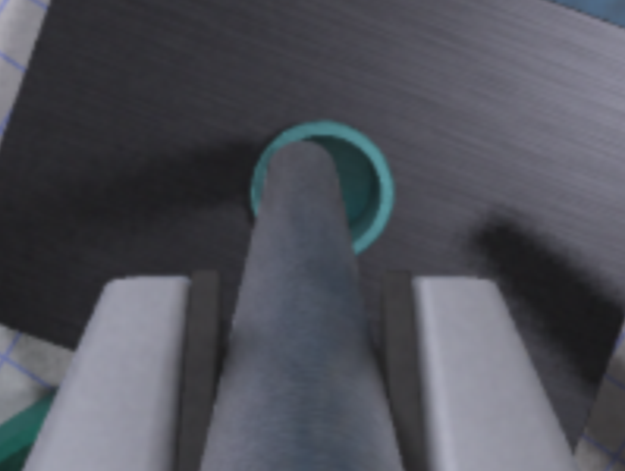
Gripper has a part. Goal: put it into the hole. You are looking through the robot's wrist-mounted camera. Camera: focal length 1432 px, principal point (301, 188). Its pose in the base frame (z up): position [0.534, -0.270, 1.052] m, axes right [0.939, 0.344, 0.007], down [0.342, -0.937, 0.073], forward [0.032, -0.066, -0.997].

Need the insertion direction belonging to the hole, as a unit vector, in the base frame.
[0.00, 0.00, -1.00]
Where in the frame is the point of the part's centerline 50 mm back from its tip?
(301, 225)
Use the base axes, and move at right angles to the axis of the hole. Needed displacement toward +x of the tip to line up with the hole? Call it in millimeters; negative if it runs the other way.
5.0
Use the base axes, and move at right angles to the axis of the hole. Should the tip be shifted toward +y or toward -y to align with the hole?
-y
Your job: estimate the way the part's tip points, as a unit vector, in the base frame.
[-0.01, 0.05, -1.00]
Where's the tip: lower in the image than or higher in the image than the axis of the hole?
Higher
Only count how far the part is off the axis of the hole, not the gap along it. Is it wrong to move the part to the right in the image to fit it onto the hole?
No
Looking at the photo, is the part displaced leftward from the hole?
Yes
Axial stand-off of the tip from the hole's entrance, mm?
Hard to tell from nearly end-on: about 20 to 45 mm. A side view would help.
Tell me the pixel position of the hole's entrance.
(322, 193)
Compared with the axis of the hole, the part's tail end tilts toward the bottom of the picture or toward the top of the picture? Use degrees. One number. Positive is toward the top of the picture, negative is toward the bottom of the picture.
-3
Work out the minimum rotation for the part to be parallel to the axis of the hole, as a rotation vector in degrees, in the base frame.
[-3, -1, 0]
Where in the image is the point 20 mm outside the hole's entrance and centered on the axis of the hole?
(325, 203)
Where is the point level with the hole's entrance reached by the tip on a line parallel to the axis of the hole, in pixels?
(300, 166)
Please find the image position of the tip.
(301, 175)
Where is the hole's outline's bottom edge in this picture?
(322, 251)
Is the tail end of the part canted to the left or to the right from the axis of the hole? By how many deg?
0 degrees
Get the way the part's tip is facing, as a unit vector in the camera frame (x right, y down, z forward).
[0.00, -0.12, 0.99]
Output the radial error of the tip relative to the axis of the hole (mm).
5.8 mm
